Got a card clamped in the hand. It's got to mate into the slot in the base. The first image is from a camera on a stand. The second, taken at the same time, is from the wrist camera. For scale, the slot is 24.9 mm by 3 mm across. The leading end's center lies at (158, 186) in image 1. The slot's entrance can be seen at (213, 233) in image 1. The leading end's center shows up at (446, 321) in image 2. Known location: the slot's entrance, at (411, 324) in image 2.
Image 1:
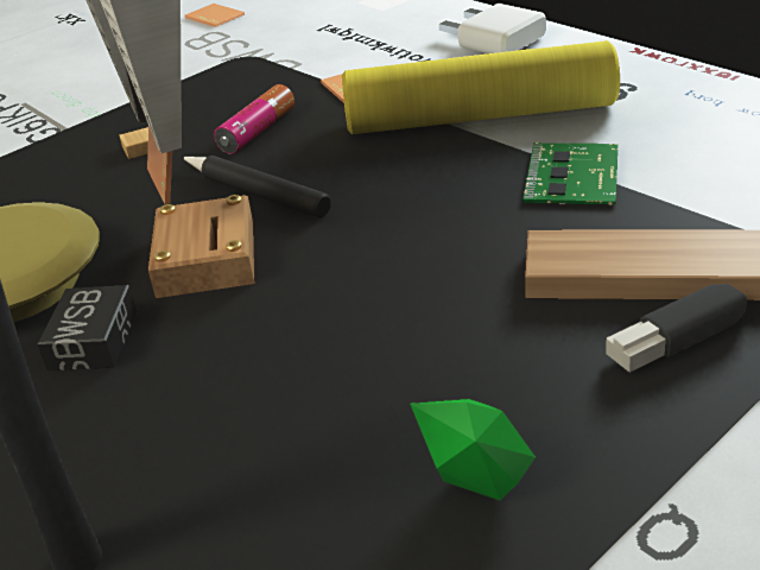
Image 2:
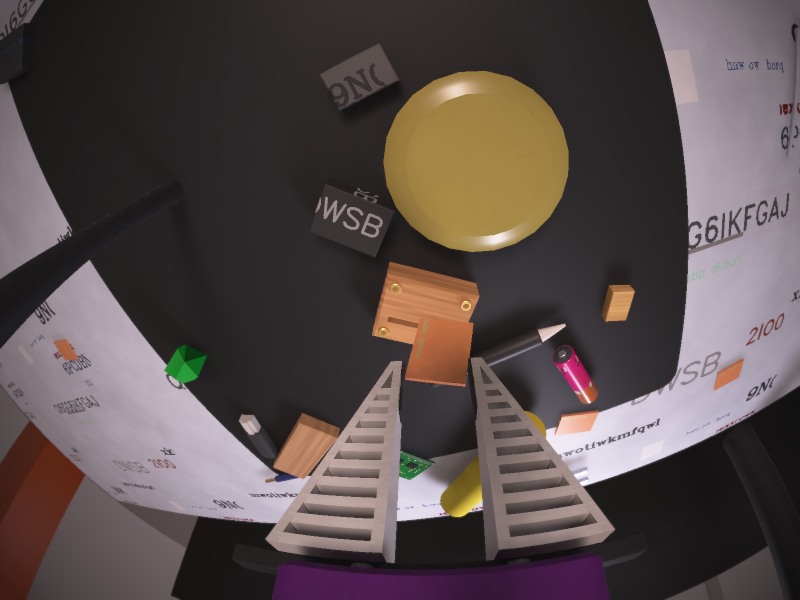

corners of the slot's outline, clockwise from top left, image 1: (210, 217), (217, 216), (216, 249), (208, 250)
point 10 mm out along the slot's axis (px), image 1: (208, 211)
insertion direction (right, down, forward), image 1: [0.10, 0.81, 0.57]
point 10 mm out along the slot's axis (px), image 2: (411, 336)
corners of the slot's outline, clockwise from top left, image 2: (388, 316), (435, 327), (434, 332), (387, 321)
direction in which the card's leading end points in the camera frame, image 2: [0.23, -0.70, 0.68]
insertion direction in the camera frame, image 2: [0.05, -0.54, 0.84]
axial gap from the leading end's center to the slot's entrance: 18 mm
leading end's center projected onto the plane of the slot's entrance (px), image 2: (444, 300)
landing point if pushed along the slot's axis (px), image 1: (168, 224)

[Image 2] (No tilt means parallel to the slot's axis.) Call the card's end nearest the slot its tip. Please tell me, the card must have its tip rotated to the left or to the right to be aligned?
To the left.

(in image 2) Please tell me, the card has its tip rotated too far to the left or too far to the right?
Too far to the right.

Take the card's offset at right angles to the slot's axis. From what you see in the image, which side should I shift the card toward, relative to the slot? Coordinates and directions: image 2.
The left

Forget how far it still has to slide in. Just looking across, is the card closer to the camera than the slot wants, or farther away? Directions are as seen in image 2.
closer

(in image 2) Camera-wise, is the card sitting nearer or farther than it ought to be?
nearer

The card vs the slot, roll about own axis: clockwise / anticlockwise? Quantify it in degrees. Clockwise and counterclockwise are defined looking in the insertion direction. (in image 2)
anticlockwise, 19°

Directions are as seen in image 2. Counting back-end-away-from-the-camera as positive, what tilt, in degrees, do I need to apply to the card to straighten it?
-12 degrees

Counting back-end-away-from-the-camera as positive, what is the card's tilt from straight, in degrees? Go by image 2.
12 degrees

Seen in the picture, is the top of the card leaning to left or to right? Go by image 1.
right

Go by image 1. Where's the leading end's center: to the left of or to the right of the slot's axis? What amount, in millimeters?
left, 16 mm

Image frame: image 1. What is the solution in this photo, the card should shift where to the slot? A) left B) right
B
